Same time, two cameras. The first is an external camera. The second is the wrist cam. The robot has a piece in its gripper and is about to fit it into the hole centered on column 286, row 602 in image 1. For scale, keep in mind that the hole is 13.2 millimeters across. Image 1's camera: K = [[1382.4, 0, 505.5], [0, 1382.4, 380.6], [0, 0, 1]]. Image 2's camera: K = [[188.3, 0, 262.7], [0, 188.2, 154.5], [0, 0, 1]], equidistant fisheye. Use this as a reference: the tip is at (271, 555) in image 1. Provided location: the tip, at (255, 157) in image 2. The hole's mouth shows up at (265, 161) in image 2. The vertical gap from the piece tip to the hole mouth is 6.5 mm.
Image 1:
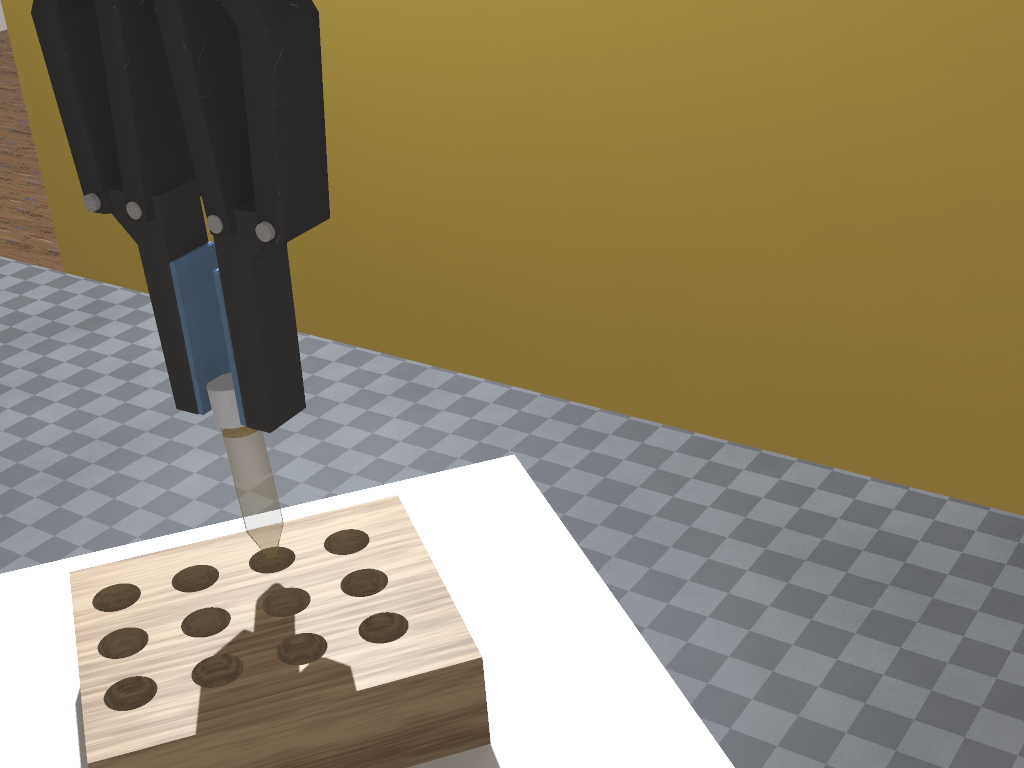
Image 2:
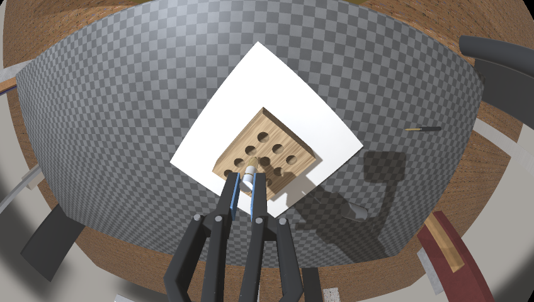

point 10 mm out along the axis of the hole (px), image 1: (281, 571)
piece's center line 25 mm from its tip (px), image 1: (252, 476)
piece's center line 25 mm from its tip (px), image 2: (251, 169)
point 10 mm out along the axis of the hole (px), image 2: (265, 166)
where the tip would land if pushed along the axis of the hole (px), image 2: (255, 154)
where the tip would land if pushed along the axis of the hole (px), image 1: (275, 574)
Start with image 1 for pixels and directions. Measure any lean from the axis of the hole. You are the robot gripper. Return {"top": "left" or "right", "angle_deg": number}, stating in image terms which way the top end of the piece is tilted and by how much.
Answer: {"top": "left", "angle_deg": 3.0}
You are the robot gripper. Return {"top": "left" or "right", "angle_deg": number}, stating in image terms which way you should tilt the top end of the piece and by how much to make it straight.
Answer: {"top": "right", "angle_deg": 3.0}
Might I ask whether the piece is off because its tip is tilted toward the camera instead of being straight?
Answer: Yes
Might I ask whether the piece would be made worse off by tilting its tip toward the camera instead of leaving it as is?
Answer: Yes
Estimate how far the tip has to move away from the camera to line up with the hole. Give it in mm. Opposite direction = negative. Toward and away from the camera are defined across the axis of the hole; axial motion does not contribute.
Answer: -14.0
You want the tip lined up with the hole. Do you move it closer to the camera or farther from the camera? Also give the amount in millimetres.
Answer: 14.0 mm closer
